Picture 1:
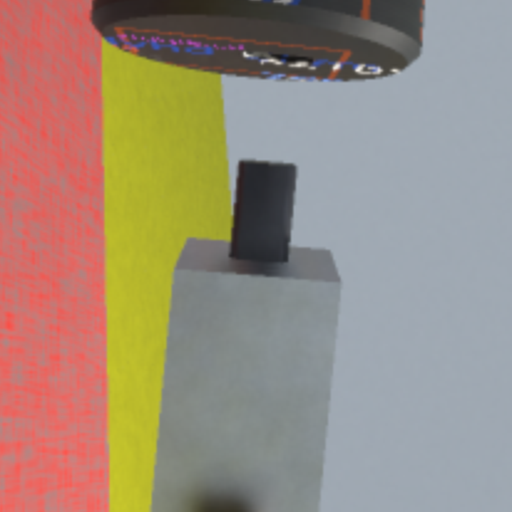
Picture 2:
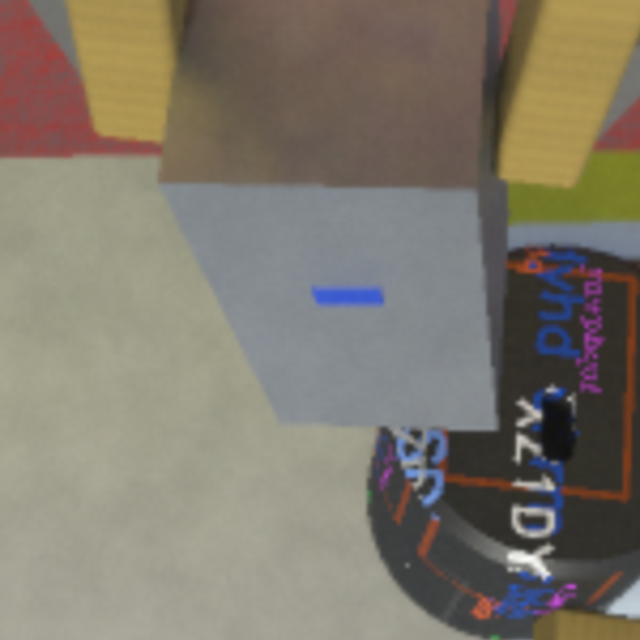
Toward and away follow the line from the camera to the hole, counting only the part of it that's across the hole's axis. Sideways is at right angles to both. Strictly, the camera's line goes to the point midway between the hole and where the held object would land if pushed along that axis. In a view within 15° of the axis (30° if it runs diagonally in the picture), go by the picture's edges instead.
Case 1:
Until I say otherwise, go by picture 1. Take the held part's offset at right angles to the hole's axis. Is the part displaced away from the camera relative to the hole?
Yes

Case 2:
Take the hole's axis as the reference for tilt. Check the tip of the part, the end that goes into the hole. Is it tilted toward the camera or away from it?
Toward the camera

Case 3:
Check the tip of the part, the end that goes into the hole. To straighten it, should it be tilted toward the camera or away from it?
Away from it

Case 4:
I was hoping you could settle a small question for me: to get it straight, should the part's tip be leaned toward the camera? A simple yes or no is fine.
No
